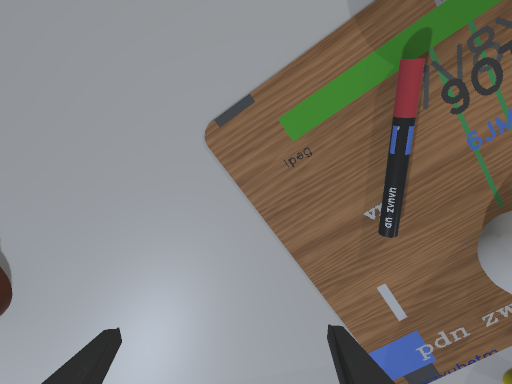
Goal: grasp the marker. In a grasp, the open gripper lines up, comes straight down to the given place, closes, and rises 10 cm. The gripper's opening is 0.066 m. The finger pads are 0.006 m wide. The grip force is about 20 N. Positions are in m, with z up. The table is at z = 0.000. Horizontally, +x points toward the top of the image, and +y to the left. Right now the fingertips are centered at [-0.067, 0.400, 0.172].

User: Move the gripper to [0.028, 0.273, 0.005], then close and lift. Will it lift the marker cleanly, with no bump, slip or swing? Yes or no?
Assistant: No

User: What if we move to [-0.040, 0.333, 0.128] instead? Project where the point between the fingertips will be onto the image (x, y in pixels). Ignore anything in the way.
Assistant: [389, 200]

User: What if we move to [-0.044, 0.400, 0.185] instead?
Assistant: [216, 303]

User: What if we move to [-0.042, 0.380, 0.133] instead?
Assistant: [280, 211]
